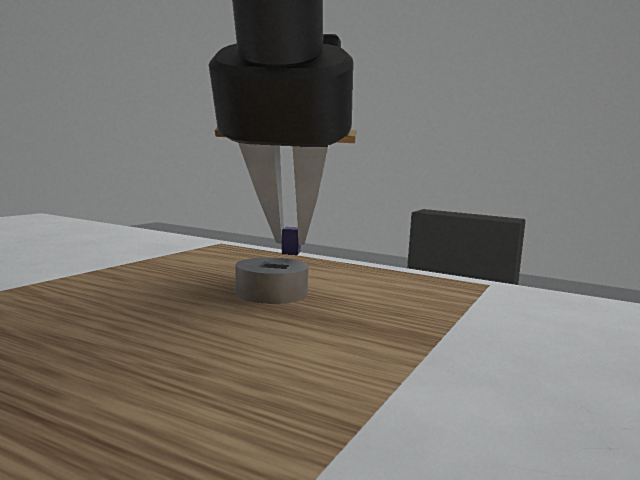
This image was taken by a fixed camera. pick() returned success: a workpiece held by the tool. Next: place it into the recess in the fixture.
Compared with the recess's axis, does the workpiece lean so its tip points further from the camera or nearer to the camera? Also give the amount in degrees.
0°
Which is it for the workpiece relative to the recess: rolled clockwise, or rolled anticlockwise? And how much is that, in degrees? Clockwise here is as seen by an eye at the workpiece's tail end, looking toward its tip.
Hard to tell from this view: somewhere between 9° clockwise and 19° anticlockwise. A closer look or another angle would help.
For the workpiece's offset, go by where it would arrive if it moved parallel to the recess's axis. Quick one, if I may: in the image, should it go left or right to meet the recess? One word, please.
left
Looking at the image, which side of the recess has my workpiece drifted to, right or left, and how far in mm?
Right, 13 mm
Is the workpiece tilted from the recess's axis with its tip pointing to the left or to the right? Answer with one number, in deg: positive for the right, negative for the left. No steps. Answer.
0
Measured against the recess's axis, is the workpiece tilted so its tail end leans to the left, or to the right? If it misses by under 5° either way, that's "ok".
ok
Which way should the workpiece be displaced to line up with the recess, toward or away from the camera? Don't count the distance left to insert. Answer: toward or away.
toward
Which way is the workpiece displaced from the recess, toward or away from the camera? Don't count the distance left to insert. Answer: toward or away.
away
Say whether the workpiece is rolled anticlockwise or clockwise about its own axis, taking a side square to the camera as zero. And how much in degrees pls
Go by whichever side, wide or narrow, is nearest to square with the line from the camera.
Can't tell exactly from this view: somewhere between 30° clockwise and 1° clockwise. A closer look or another angle would help.
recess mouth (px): (274, 265)
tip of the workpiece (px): (291, 253)
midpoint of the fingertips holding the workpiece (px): (291, 240)
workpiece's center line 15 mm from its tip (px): (291, 236)
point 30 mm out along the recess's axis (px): (276, 227)
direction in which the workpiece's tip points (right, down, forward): [-0.05, 0.98, 0.17]
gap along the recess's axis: 1 mm
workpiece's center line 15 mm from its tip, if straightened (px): (291, 236)
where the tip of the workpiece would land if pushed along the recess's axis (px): (290, 254)
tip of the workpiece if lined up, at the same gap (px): (274, 263)
